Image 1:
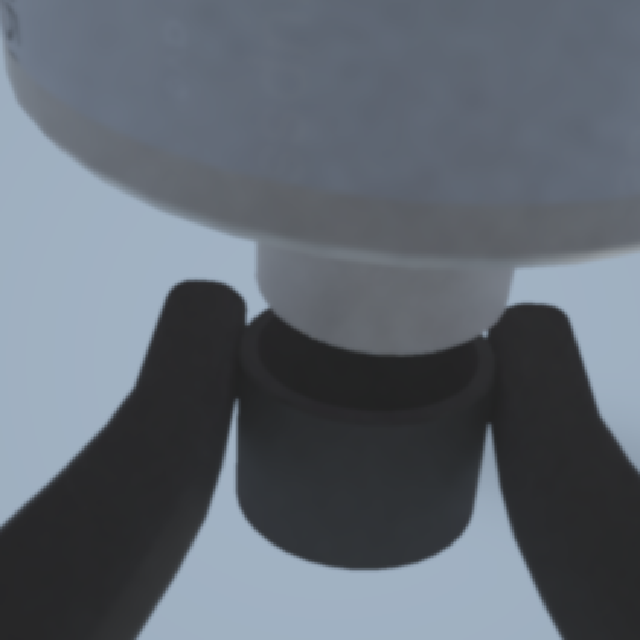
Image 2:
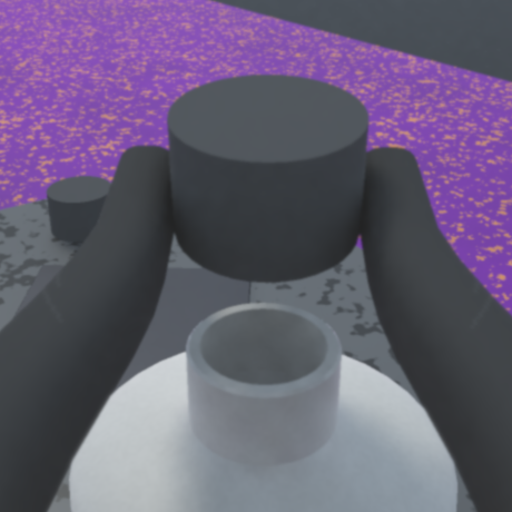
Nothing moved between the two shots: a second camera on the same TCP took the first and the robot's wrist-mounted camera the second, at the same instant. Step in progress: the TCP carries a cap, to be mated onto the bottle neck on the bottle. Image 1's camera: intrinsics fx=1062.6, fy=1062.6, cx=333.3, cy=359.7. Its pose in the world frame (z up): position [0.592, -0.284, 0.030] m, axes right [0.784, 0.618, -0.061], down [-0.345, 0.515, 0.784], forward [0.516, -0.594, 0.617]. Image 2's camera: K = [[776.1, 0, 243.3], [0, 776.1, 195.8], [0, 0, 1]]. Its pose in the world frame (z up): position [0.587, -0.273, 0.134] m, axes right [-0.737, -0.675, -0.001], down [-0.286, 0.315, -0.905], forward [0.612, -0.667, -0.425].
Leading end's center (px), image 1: [368, 348]
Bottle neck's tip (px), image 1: [382, 280]
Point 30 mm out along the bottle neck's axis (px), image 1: [354, 542]
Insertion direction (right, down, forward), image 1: [0.06, -0.78, -0.62]
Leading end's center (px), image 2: [266, 227]
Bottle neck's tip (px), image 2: [263, 343]
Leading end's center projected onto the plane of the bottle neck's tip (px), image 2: [265, 310]
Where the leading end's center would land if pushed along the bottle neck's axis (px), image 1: [380, 228]
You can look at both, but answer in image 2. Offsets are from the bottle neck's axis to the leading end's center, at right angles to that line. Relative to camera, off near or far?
Far
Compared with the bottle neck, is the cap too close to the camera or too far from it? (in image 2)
Too far
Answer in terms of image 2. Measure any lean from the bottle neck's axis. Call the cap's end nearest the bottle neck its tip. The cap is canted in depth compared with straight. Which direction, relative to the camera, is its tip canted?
Away from the camera
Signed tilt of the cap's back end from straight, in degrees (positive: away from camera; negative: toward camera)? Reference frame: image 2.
-6°
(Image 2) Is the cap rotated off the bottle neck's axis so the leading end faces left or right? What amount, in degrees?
0°
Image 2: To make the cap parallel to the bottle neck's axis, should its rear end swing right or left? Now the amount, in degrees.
0°
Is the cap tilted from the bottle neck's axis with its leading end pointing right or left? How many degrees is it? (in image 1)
Left, 1°
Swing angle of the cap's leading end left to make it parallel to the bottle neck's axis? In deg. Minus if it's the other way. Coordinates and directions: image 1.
-1
